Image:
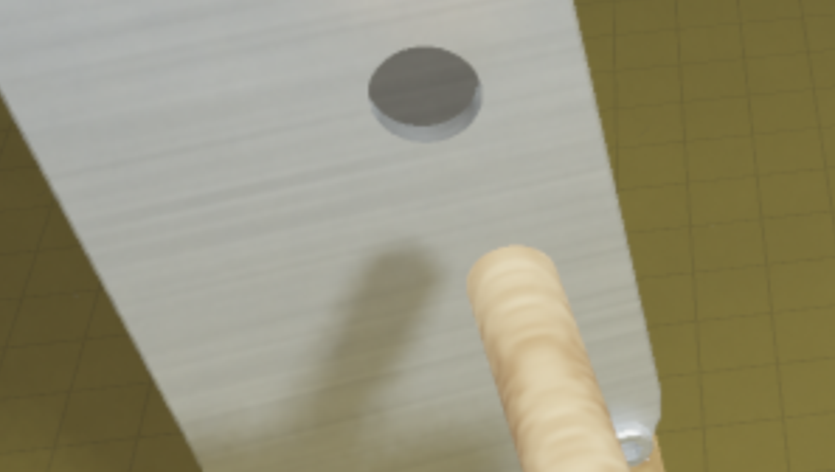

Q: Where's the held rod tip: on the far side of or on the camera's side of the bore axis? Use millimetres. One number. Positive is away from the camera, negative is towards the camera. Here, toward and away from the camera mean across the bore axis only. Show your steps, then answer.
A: Tip at (510, 278), bore at (425, 95)
Gap along the axis ≈ 22.1 mm
Pushed straight in, it lands at (472, 143)
Its miss has a component of 56.3 px away from the camera
Scale that way ≈ 8.81 px/mm
Offset = 56.3 / 8.81 = 6.4 mm
Answer: 6.4
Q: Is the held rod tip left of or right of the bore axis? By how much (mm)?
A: right, 3.1 mm
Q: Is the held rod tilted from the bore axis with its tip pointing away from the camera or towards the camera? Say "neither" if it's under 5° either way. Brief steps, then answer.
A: Tip at (510, 278)
20 mm back along its center line: (559, 421)
If it were straight, that would be at (551, 421)
The difference has a component of 1.8 px away from the camera
At about 8.54 px/mm, that's 1.8 / 8.54 = 0.2 mm
Its rear end leans asin(0.2 / 20) = 1° that way, so its tip points towards the camera
Answer: neither
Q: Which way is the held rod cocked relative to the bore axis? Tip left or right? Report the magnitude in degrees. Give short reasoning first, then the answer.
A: Tip at (510, 278)
20 mm back along its center line: (559, 421)
If it were straight, that would be at (551, 421)
The difference has a component of 7.6 px right
At about 11.97 px/mm, that's 7.6 / 11.97 = 0.6 mm
Its rear end leans asin(0.6 / 20) = 2° that way, so its tip points left
Answer: left, 2°
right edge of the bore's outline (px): (481, 85)
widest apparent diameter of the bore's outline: 115 px
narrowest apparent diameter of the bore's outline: 96 px
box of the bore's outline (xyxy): [368, 46, 482, 142]
